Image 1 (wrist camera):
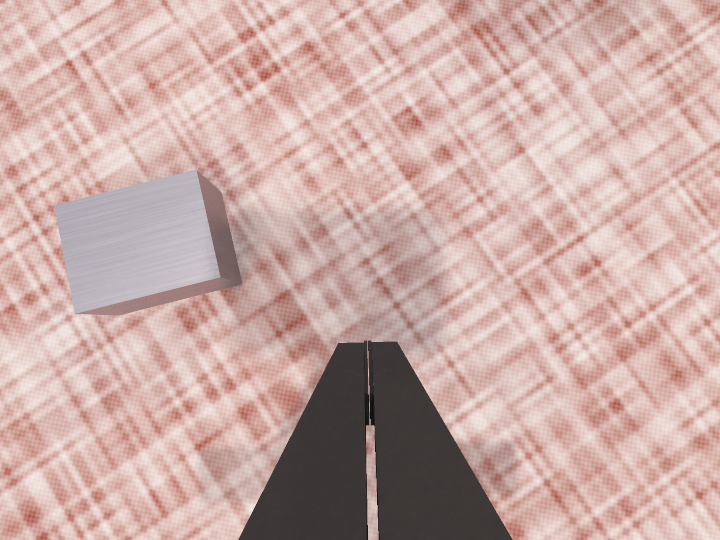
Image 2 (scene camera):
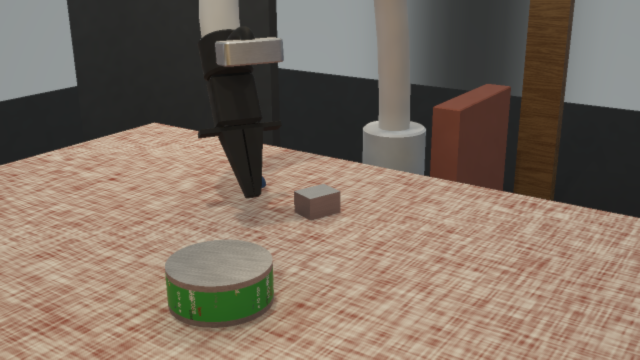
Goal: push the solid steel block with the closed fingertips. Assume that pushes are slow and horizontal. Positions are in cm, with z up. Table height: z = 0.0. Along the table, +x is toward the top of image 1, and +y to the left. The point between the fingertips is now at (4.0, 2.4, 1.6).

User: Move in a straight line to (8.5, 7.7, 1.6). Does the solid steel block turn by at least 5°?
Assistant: Yes
